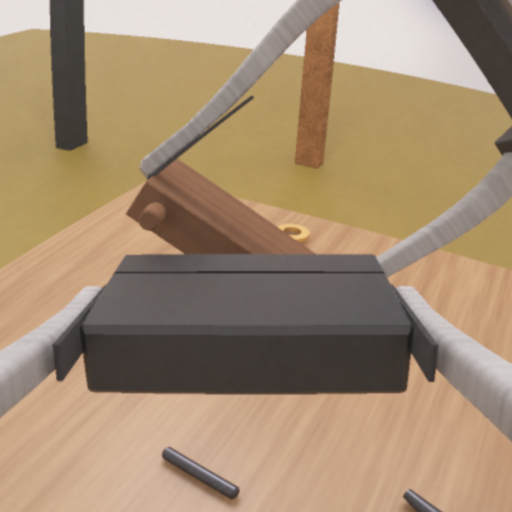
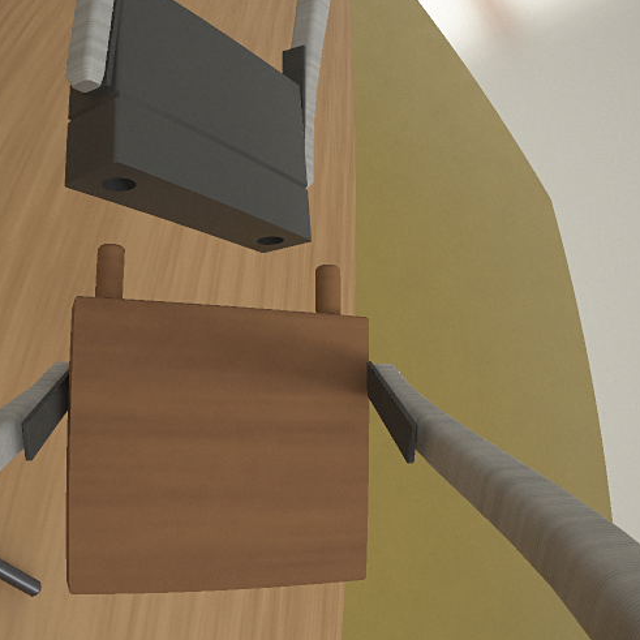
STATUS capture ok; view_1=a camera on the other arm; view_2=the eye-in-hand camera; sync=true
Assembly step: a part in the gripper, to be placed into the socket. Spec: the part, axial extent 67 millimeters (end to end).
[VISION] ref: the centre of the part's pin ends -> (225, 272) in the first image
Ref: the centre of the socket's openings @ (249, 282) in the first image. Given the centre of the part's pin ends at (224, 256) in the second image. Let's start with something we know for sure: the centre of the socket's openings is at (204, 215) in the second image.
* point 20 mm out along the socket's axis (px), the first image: (250, 256)
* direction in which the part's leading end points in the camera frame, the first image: [-0.02, 0.33, -0.94]
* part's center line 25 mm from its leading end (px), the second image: (222, 376)
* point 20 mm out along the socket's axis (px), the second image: (207, 312)
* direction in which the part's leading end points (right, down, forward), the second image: [0.01, -0.99, 0.11]
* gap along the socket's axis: 7 mm
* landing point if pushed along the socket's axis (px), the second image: (223, 223)
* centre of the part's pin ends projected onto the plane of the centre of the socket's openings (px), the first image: (223, 282)
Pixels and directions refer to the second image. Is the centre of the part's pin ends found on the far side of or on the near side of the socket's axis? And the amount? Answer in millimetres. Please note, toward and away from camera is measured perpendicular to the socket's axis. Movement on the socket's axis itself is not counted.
5 mm to the far side
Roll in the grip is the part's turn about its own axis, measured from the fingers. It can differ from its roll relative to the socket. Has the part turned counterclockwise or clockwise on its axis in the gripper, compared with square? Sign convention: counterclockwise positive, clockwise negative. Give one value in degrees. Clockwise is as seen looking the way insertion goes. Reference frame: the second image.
-17
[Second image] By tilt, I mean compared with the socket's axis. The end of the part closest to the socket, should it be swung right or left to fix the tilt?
It should be swung left.
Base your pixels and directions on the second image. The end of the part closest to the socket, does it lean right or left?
It leans right.
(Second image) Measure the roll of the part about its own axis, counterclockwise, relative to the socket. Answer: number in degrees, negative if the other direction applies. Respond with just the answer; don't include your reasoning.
35
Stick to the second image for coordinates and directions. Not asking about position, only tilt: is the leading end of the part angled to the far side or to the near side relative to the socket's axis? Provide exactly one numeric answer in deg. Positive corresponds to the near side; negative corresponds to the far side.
1
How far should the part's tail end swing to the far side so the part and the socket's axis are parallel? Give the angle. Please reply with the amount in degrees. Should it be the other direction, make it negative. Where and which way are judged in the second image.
-1
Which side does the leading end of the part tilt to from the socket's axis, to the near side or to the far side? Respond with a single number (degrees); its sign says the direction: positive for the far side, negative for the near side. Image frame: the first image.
-3
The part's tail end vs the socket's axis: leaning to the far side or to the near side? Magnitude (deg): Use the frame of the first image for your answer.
3° to the far side
